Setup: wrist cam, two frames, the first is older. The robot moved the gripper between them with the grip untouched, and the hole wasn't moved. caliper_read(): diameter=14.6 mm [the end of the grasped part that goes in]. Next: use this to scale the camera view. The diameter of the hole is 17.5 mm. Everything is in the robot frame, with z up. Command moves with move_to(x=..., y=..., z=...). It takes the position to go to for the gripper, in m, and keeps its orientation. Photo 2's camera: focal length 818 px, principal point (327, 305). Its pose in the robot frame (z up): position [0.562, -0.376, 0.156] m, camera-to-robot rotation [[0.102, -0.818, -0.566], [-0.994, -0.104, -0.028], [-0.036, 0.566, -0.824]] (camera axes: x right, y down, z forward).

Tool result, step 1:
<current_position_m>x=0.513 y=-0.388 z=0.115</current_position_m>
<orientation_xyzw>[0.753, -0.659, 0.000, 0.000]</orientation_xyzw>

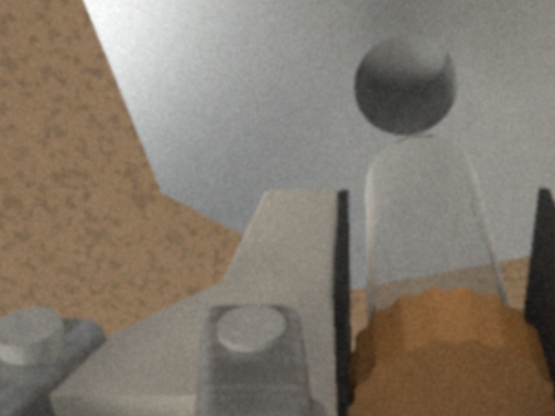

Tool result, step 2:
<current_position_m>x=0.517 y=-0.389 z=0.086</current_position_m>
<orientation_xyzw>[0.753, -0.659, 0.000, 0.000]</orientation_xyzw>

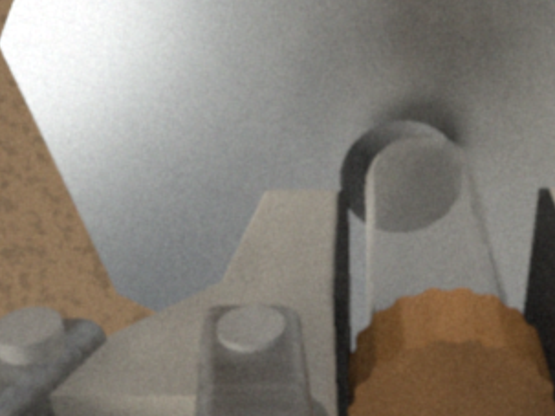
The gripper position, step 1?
x=0.513 y=-0.388 z=0.115
